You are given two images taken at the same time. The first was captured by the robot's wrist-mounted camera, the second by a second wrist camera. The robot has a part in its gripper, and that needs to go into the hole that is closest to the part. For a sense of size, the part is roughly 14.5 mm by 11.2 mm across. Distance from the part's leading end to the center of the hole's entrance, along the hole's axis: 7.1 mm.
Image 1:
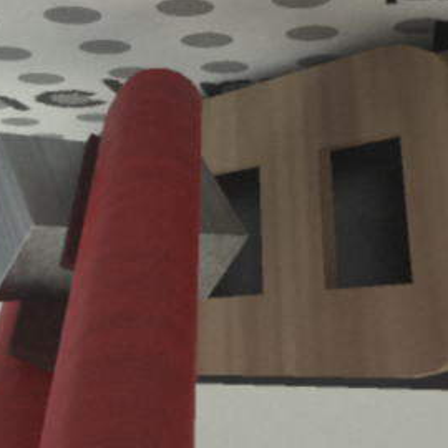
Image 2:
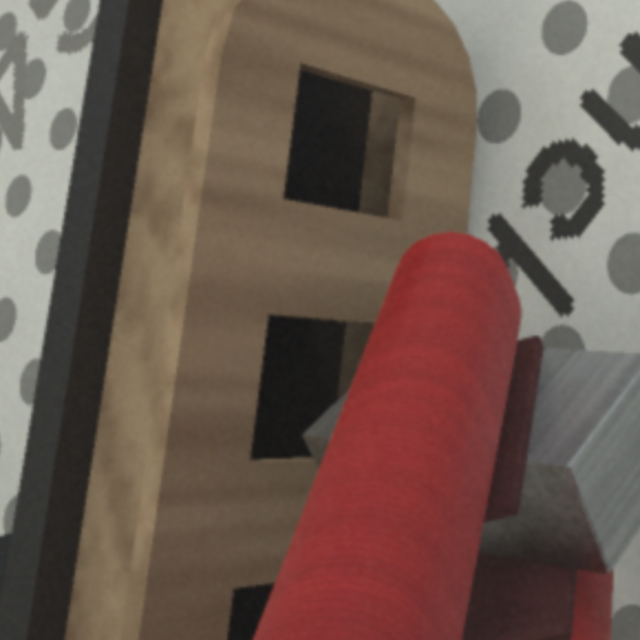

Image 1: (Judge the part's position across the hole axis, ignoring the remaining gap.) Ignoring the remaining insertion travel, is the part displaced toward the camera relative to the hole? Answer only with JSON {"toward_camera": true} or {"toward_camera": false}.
{"toward_camera": true}

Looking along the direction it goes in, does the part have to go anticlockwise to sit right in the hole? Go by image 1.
No

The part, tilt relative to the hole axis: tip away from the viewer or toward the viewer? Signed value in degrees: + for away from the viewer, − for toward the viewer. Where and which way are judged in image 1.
0

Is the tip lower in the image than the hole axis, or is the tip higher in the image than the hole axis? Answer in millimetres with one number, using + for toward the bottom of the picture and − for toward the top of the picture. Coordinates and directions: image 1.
-0.5
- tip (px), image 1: [204, 225]
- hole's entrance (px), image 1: [228, 231]
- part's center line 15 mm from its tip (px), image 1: [108, 220]
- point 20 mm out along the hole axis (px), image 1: [105, 222]
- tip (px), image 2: [373, 431]
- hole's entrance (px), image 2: [325, 388]
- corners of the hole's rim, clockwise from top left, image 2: [268, 313], [391, 324], [377, 457], [249, 462]
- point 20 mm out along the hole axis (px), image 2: [480, 401]
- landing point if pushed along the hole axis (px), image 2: [321, 426]
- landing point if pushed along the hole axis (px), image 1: [245, 228]
